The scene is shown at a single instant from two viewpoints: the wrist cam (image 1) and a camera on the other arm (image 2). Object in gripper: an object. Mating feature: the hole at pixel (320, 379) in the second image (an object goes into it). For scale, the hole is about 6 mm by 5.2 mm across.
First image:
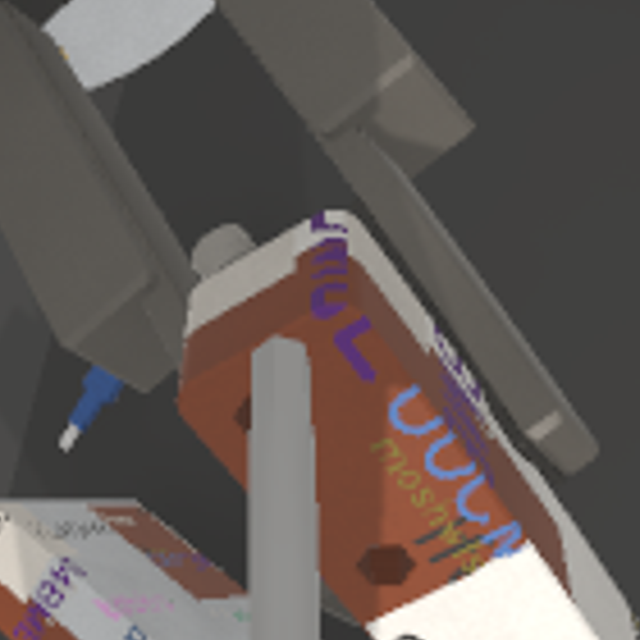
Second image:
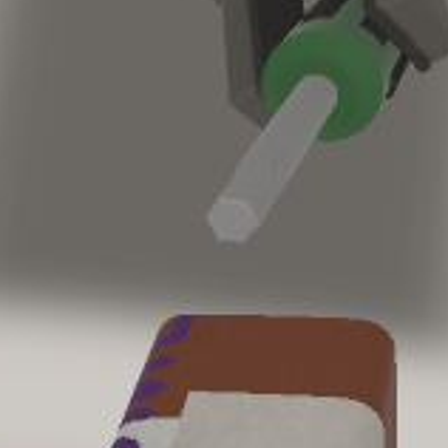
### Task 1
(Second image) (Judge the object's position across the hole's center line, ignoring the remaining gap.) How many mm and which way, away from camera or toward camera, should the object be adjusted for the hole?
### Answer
6.5 mm away from the camera.
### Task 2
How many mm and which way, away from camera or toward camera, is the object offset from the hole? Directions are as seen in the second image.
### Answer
6.5 mm toward the camera.
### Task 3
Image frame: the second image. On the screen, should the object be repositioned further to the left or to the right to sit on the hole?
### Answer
It should be repositioned further to the right.
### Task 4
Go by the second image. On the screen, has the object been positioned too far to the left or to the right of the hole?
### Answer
It has been positioned too far to the left.
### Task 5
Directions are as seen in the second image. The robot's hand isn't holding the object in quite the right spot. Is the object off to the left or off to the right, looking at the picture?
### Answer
It's off to the left.
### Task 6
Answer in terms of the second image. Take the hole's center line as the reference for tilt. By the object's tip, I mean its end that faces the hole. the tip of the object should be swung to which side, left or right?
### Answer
right
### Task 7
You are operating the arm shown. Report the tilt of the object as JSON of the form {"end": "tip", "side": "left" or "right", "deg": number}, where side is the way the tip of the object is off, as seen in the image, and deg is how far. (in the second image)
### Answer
{"end": "tip", "side": "left", "deg": 5}
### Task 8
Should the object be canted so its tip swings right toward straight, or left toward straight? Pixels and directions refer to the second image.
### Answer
Right
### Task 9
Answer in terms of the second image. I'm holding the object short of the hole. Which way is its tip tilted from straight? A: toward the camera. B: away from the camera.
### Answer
A
